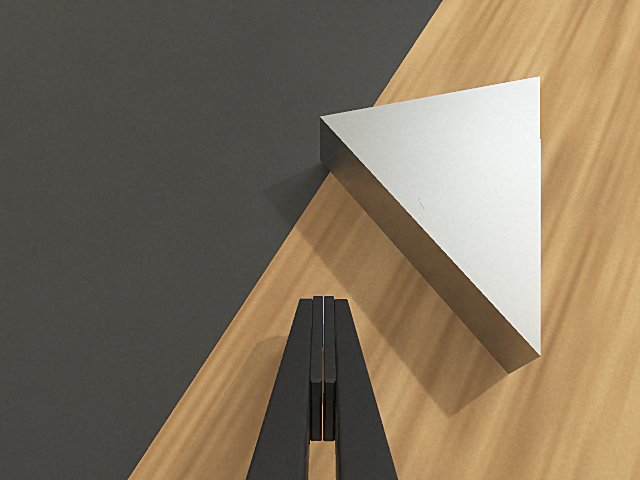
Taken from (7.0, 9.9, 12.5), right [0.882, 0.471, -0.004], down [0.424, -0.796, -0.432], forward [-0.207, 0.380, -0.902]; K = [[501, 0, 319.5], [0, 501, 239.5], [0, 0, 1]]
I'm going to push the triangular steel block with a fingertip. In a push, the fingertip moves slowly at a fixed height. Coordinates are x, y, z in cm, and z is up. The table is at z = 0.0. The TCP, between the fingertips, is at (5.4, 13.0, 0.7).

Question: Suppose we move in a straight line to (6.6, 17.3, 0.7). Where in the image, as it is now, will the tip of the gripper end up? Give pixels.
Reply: (436, 206)

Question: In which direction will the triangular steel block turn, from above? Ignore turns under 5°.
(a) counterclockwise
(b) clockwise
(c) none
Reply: c

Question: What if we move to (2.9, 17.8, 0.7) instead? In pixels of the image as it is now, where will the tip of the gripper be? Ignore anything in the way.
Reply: (324, 140)
